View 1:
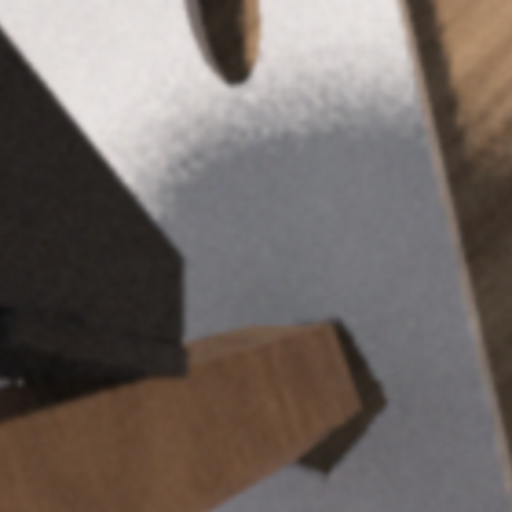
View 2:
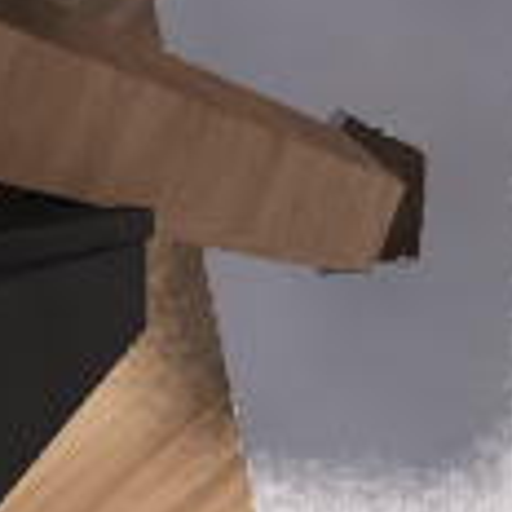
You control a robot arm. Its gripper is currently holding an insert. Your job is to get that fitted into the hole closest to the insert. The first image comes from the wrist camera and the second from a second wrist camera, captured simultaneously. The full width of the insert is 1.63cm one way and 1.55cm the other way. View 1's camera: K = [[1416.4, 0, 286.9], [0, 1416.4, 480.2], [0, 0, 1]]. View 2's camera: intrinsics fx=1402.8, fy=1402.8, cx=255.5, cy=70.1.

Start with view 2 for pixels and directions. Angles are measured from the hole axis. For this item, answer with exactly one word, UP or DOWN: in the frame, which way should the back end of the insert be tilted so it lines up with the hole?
DOWN

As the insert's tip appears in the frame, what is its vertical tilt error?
Tip tilted down

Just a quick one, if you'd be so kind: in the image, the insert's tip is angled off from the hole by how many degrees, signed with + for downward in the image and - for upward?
+12°

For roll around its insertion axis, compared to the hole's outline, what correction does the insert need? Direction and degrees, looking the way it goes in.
Counterclockwise 13°

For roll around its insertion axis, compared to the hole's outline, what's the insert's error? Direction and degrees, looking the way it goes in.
Clockwise 13°

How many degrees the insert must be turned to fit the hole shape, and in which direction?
13° counterclockwise

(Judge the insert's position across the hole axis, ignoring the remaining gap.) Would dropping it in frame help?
No

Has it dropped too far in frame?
Yes
